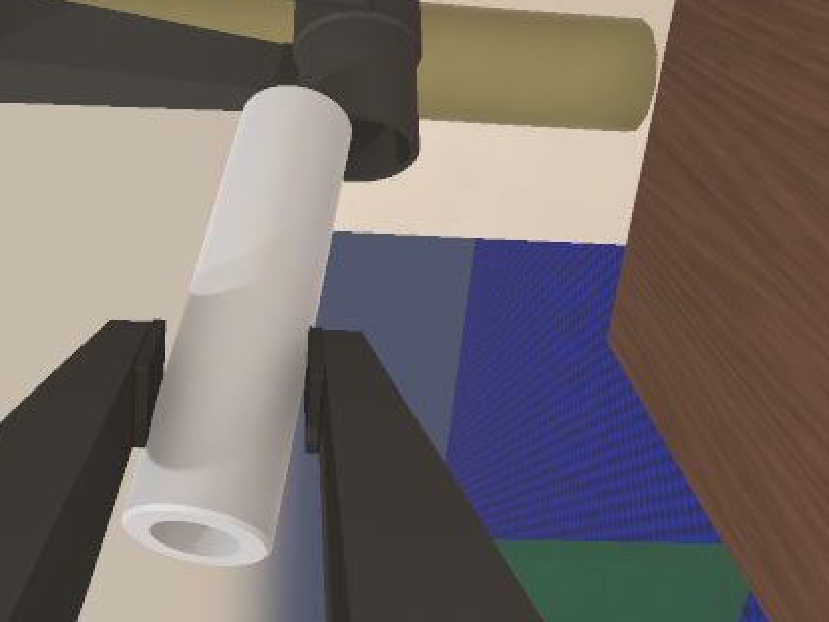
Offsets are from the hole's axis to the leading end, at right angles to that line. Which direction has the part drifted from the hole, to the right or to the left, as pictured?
It has drifted to the left.

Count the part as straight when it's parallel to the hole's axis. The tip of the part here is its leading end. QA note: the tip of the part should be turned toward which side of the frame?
Left

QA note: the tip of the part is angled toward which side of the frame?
Right

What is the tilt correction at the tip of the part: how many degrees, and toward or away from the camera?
9° toward the camera

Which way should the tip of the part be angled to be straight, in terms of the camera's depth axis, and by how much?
Toward the camera, 9°

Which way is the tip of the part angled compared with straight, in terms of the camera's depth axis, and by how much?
Away from the camera, 9°

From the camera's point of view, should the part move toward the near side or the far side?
Toward the far side.

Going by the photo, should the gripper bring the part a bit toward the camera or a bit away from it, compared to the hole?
A bit away from the camera, 12 mm.
